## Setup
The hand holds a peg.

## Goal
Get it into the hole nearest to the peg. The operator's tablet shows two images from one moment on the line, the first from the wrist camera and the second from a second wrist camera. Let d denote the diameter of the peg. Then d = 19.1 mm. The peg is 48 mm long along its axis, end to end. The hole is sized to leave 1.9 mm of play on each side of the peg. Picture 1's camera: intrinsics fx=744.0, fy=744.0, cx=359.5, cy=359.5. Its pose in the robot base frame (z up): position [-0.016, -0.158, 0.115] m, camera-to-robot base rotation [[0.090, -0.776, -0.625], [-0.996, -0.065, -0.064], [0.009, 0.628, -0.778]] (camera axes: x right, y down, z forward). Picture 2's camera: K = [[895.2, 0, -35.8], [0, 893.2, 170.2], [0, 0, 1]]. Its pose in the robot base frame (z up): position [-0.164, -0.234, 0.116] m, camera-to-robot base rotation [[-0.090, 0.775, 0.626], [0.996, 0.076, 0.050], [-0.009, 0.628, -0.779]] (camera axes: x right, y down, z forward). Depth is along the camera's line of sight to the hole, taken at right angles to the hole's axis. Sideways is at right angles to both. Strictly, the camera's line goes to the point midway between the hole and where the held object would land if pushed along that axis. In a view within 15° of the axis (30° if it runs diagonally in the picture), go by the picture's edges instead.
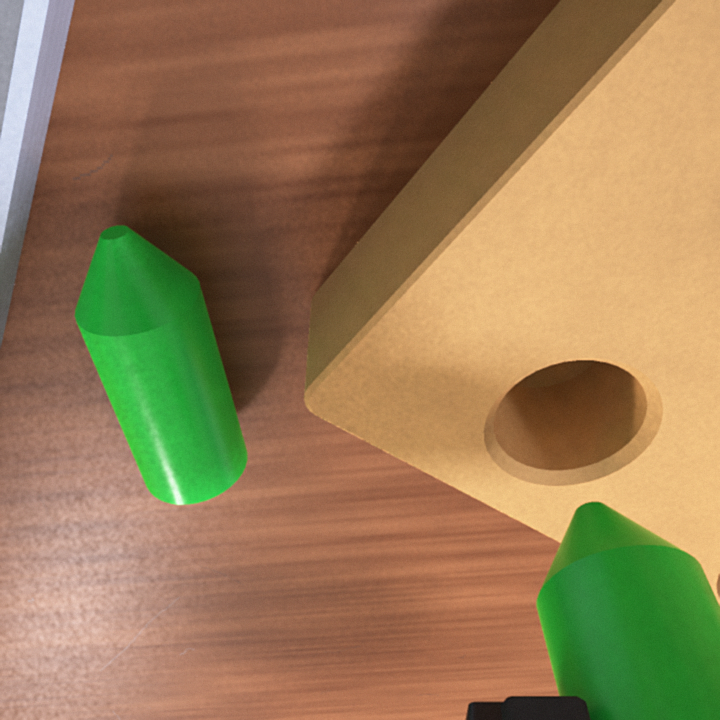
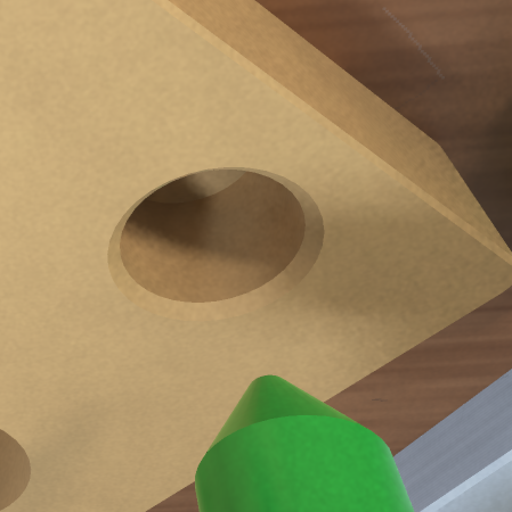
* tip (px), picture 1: [590, 511]
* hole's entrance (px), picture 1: [572, 426]
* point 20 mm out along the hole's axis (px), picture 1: [608, 535]
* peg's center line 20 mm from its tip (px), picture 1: [644, 664]
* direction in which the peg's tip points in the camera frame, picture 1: [-0.06, -0.67, 0.74]
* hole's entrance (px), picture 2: [214, 249]
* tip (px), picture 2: [267, 387]
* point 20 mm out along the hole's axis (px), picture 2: [253, 380]
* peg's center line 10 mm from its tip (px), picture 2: [289, 465]
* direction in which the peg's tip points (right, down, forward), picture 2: [0.06, -0.58, 0.81]
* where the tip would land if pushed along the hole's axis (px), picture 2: [230, 267]
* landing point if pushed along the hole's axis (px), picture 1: [558, 411]
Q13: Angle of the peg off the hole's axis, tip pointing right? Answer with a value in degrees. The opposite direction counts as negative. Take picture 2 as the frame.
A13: 1.4
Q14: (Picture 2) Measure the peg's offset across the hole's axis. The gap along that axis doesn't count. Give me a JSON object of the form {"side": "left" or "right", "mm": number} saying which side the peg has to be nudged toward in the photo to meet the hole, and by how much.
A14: {"side": "left", "mm": 1.2}
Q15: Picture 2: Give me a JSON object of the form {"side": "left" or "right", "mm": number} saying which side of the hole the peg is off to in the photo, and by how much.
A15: {"side": "right", "mm": 1.2}
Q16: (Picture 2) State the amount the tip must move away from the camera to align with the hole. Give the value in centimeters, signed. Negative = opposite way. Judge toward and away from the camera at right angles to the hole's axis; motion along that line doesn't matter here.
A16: -0.38
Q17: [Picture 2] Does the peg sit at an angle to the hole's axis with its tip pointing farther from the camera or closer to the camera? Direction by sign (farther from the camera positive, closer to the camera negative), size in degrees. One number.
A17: 3.9
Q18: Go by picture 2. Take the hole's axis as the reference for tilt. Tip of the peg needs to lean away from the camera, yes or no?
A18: No
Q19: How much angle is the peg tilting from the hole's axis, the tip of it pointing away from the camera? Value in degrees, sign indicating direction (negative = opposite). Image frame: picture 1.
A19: -3.9
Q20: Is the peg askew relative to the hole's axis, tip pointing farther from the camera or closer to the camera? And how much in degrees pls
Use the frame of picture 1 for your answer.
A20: closer, 3.9°
